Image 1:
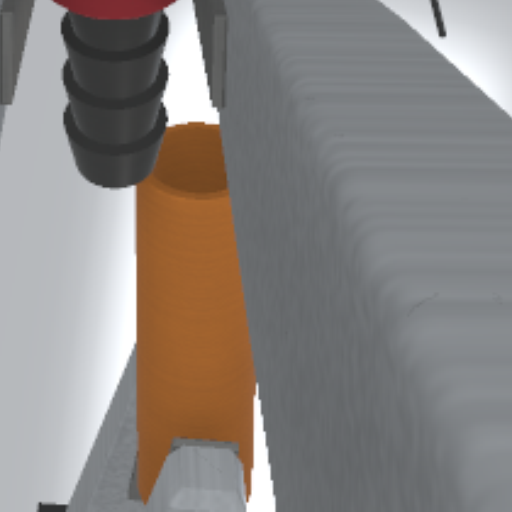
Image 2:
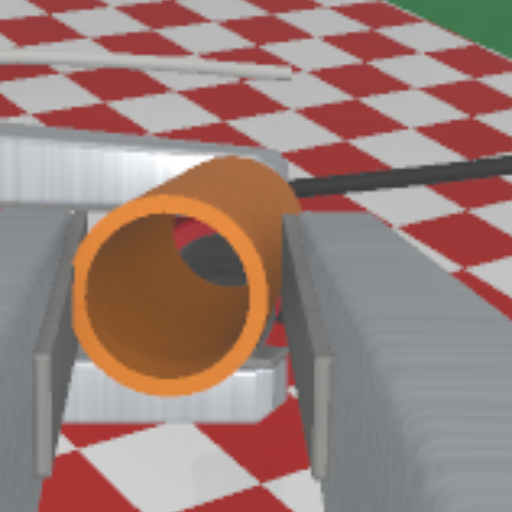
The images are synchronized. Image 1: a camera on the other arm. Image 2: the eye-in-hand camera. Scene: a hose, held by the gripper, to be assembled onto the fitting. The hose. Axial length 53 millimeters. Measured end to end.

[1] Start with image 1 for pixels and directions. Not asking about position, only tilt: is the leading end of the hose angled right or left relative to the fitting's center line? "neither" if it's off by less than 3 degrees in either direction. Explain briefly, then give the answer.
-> Leading end at (199, 159)
30 mm back along its center line: (196, 349)
If it were straight, that would be at (192, 326)
The difference has a component of 3.3 px right
At about 7.48 px/mm, that's 3.3 / 7.48 = 0.4 mm
Its rear end leans asin(0.4 / 30) = 1° that way, so its leading end points left
Final answer: neither

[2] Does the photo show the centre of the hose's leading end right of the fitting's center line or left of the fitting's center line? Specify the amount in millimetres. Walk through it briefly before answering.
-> Leading end at (199, 159), fitting at (115, 158)
Gap along the axis ≈ 1.1 mm
Pushed straight on, it lands at (199, 152)
Its miss has a component of 83.7 px right
Scale that way ≈ 8.09 px/mm
Offset = 83.7 / 8.09 = 10.3 mm
Final answer: Right, 10.3 mm

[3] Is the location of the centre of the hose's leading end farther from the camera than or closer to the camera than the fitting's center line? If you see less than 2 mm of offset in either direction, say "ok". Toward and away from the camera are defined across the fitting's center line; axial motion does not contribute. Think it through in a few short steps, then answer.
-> Leading end at (199, 159), fitting at (115, 158)
Gap along the axis ≈ 1.1 mm
Pushed straight on, it lands at (199, 152)
Its miss has a component of 8.3 px farther from the camera
Scale that way ≈ 5.86 px/mm
Offset = 8.3 / 5.86 = 1.4 mm
Final answer: ok

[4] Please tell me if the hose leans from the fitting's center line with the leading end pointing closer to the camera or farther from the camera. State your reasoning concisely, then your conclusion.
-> Leading end at (199, 159)
30 mm back along its center line: (196, 349)
If it were straight, that would be at (192, 326)
The difference has a component of 23.6 px closer to the camera
At about 6.4 px/mm, that's 23.6 / 6.4 = 3.7 mm
Its rear end leans asin(3.7 / 30) = 7° that way, so its leading end points farther from the camera
Final answer: Farther
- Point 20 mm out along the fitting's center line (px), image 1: (115, 274)
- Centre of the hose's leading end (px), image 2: (231, 227)
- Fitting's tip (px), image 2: (221, 319)
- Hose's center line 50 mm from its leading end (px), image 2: (171, 290)
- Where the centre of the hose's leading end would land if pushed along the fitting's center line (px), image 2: (231, 226)
